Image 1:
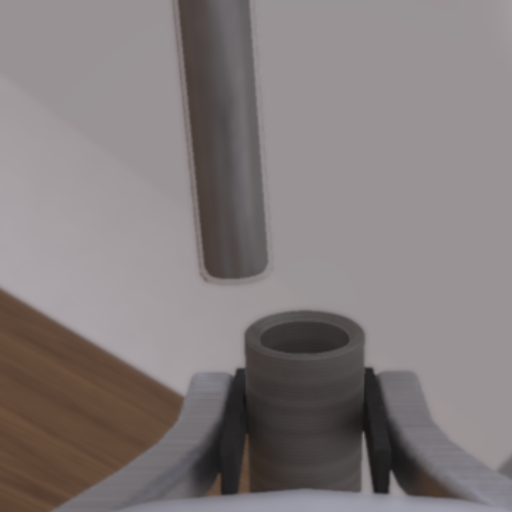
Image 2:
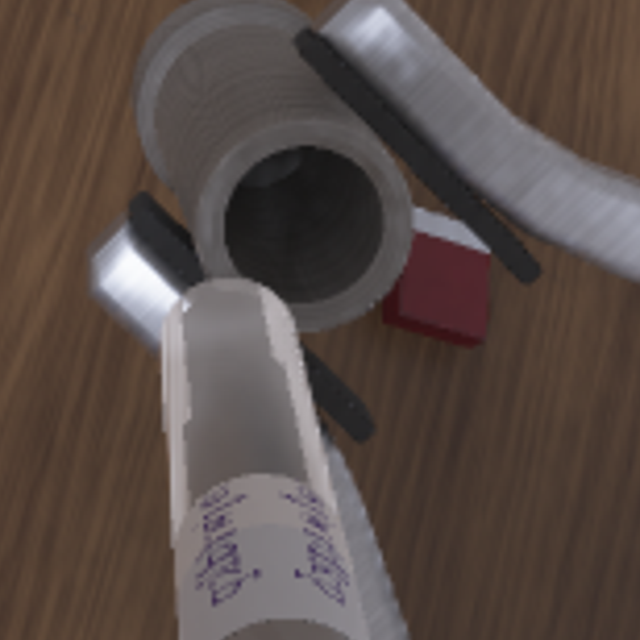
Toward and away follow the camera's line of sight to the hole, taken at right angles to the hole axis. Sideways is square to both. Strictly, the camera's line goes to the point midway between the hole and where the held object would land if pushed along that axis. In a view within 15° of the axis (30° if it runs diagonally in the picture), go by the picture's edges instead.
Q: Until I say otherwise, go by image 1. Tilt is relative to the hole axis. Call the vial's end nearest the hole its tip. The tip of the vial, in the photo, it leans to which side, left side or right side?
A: right

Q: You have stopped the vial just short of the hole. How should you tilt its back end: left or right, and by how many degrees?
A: Right, 3°

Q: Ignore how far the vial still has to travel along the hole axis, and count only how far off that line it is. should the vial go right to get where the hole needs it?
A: yes

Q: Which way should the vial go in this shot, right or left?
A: It should go right.

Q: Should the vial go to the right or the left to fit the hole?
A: It should go to the right.

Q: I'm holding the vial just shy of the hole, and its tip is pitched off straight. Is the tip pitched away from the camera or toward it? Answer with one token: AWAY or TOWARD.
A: TOWARD

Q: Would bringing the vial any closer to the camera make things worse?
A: No

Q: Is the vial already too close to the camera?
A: No

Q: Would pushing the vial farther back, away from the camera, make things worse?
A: Yes
